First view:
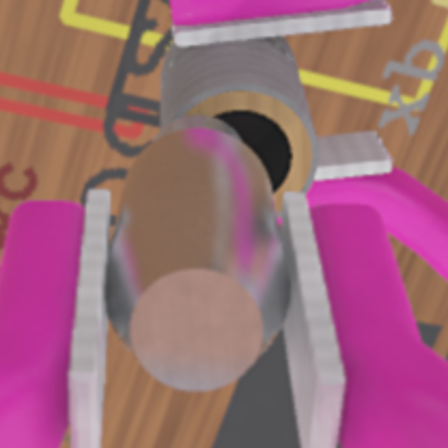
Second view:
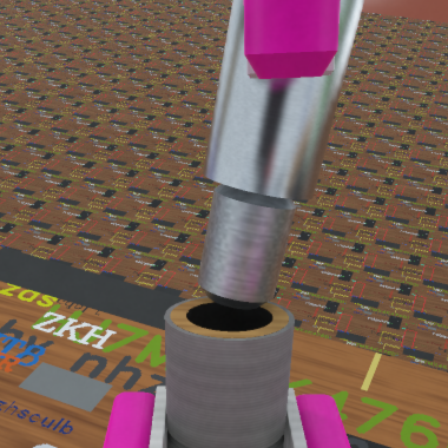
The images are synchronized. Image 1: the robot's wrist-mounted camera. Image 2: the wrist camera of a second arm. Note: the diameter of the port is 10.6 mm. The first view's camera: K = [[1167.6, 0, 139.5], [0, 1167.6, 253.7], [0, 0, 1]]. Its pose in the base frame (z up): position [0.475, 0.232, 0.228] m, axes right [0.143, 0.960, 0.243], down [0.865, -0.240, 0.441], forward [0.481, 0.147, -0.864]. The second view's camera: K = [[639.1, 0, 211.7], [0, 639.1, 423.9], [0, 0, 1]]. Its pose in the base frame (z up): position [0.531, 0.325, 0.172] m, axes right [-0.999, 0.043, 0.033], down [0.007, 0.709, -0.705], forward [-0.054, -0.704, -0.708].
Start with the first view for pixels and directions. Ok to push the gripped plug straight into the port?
Not yet. Tilt the gripped plug's back end 10 degrees further from the camera, pivoting on its tip. Move the gripped plug 4.1 mm to the right and 0.6 mm further from the camera. Then push it straight in.
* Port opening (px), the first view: (238, 159)
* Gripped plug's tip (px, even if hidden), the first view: (196, 160)
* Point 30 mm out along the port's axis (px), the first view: (259, 322)
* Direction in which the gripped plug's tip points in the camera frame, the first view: [0.05, -0.33, 0.94]
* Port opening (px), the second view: (229, 316)
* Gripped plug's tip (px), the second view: (233, 299)
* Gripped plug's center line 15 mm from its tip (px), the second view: (260, 175)
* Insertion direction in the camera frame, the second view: [-0.02, 0.87, 0.49]
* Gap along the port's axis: 0.7 mm
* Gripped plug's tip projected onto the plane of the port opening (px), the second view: (233, 304)
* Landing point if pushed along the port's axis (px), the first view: (196, 157)
